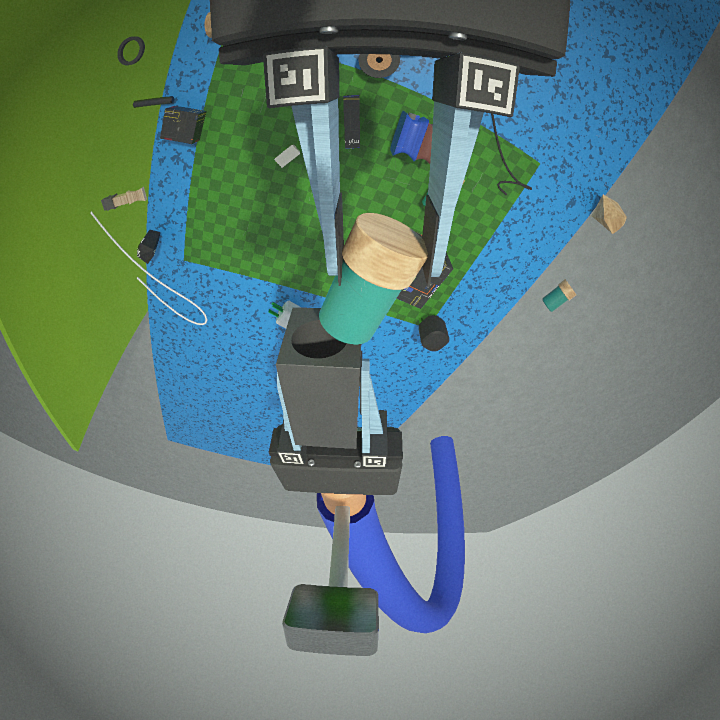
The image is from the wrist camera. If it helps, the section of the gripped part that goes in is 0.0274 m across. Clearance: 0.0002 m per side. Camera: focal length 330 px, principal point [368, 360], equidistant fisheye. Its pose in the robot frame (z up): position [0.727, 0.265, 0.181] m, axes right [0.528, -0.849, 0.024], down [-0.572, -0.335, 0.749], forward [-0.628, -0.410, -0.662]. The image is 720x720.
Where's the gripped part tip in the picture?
[345, 324]

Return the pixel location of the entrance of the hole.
[319, 338]

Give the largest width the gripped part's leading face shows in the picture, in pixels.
49

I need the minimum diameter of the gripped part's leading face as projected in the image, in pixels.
32

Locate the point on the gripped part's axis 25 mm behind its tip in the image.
[366, 284]

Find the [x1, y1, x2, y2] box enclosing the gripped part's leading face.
[321, 307, 367, 343]

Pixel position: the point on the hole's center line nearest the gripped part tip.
[318, 325]

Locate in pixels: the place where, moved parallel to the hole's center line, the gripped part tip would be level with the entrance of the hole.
[345, 337]

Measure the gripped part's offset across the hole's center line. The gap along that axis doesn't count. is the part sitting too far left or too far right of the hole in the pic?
too far right

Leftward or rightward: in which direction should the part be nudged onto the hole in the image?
Leftward

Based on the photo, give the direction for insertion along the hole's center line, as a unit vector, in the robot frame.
[-0.87, -0.48, 0.04]

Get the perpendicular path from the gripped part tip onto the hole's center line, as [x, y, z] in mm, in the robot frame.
[-6.1, 11.1, 0.5]

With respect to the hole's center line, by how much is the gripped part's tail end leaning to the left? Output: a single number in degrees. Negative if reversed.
-20

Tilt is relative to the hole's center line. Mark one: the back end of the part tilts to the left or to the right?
right

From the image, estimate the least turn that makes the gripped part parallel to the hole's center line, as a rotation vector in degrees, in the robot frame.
[-1, 2, 21]

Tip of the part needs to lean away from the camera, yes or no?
No

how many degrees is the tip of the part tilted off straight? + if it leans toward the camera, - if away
-4°
